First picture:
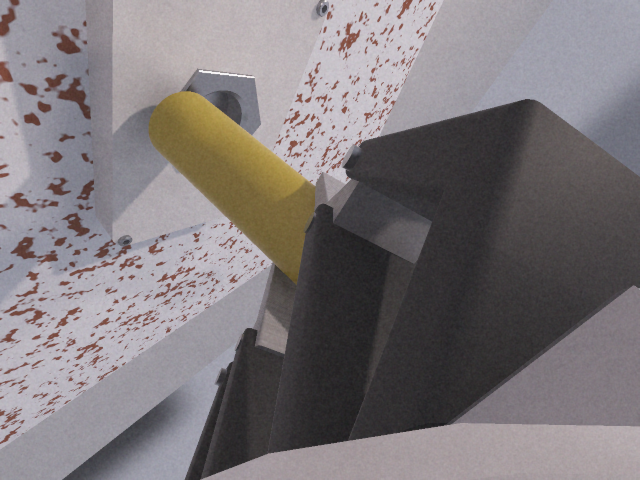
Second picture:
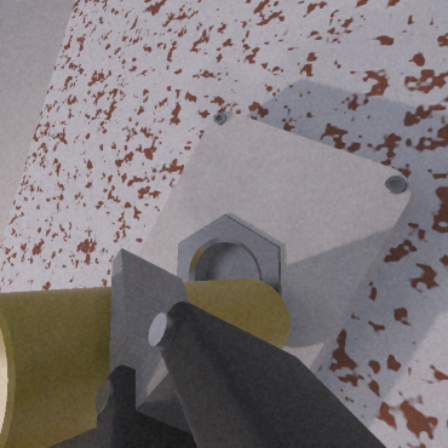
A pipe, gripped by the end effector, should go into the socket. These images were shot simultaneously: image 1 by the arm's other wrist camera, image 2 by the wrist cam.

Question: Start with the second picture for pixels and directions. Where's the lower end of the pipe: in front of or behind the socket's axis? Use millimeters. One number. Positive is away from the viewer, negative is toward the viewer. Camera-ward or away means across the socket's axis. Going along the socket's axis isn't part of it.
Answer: -14.5
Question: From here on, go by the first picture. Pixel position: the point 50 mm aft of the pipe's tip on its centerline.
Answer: (265, 198)
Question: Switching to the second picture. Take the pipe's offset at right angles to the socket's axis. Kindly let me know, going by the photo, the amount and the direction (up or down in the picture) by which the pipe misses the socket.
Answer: Down, 14.9 mm
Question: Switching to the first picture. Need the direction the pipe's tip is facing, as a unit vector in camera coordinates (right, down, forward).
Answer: [-0.72, -0.62, 0.31]
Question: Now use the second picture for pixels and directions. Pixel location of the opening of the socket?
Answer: (223, 276)
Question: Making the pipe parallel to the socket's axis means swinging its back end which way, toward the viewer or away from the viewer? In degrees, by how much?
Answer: toward, 4°
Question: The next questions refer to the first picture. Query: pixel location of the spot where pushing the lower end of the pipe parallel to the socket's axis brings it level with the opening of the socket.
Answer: (176, 118)
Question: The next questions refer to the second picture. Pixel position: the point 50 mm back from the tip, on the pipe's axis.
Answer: (177, 332)
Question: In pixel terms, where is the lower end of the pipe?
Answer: (253, 316)
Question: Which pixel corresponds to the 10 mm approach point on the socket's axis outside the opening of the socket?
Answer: (212, 275)
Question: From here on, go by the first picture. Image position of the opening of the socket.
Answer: (216, 126)
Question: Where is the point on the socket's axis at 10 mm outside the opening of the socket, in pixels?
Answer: (229, 139)
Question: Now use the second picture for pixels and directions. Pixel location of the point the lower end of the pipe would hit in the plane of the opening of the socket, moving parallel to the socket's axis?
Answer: (258, 315)
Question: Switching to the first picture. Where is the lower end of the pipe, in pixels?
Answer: (184, 126)
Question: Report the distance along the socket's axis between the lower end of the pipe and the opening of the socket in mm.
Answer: 5.5 mm
